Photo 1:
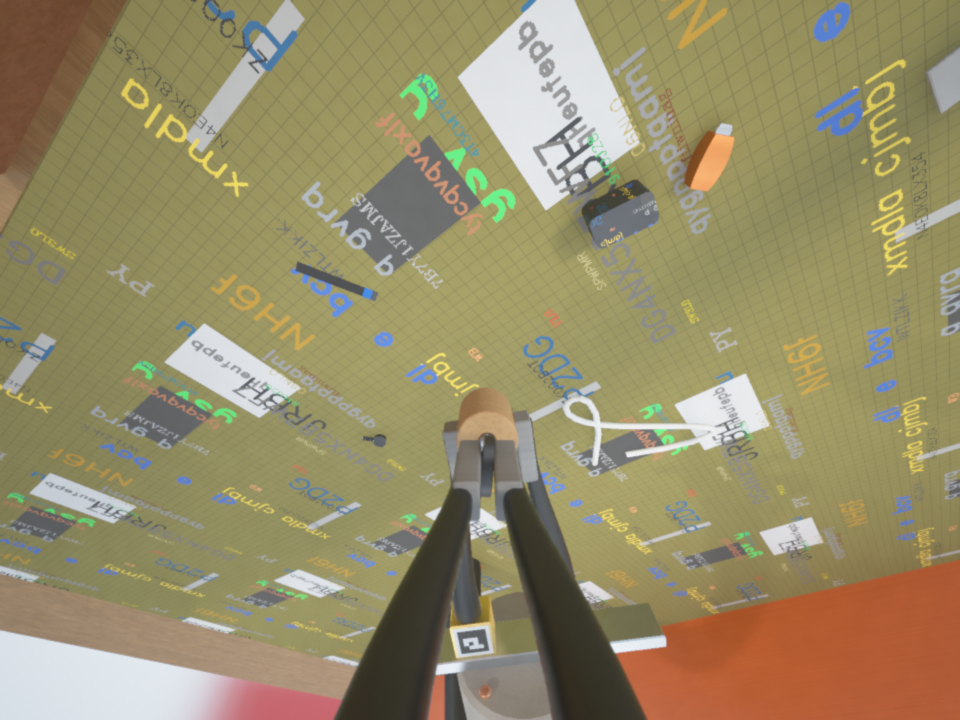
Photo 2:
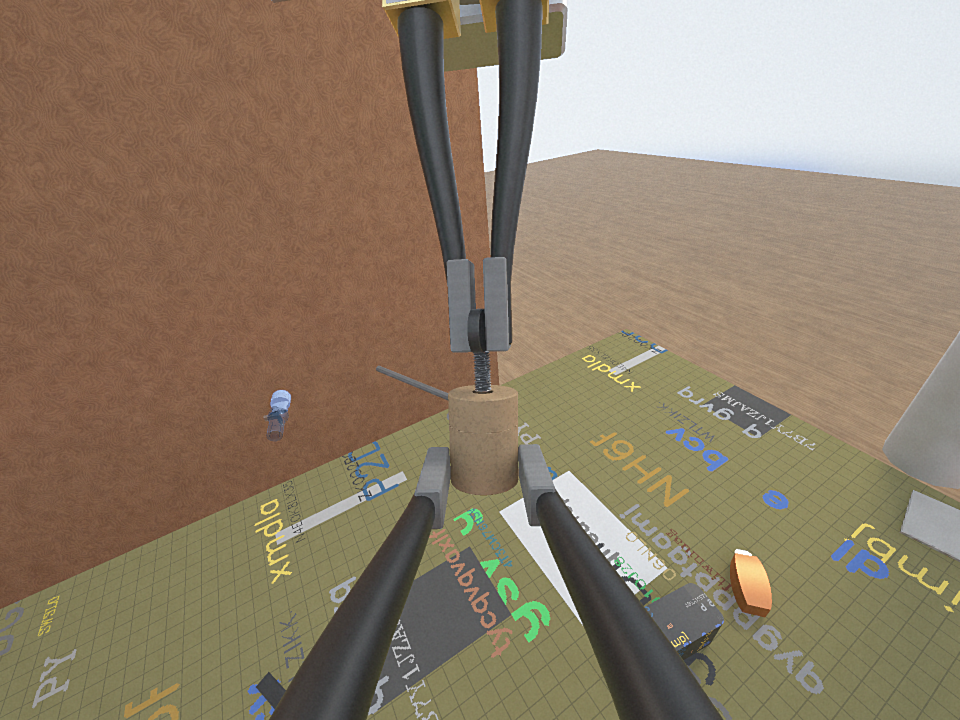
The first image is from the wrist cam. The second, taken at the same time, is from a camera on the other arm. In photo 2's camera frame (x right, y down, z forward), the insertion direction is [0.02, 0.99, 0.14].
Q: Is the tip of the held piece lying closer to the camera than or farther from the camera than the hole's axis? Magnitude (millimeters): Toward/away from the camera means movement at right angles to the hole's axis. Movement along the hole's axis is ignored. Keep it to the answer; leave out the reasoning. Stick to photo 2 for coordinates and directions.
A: 0.2 mm farther
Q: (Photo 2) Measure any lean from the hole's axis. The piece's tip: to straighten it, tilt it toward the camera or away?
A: Away, by 2°.
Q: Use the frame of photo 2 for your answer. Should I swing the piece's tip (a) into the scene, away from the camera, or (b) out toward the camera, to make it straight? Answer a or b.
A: a
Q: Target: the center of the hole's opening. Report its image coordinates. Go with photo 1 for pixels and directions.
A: (487, 441)
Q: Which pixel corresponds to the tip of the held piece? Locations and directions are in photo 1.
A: (487, 440)
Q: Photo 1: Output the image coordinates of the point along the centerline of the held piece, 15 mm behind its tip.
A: (487, 462)
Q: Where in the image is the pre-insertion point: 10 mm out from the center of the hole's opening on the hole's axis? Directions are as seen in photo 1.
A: (488, 455)
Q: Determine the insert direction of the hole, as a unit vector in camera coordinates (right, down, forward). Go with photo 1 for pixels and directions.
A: [-0.01, -0.22, 0.97]
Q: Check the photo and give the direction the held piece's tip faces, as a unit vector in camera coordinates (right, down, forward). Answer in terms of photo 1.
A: [0.01, -0.20, 0.98]
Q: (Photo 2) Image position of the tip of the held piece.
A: (483, 390)
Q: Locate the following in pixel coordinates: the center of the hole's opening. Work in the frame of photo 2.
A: (482, 391)
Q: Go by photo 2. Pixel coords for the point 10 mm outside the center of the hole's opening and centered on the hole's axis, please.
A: (482, 356)
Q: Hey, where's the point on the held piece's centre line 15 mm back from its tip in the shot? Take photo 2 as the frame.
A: (480, 337)
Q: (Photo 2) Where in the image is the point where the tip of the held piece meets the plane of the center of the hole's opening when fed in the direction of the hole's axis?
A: (483, 391)
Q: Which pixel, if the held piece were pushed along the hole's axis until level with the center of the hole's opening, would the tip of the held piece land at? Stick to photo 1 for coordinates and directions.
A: (487, 440)
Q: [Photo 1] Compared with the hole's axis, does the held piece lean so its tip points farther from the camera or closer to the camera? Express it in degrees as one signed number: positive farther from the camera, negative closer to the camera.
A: 1
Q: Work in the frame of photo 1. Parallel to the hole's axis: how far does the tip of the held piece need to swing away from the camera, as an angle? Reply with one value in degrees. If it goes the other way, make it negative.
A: -1
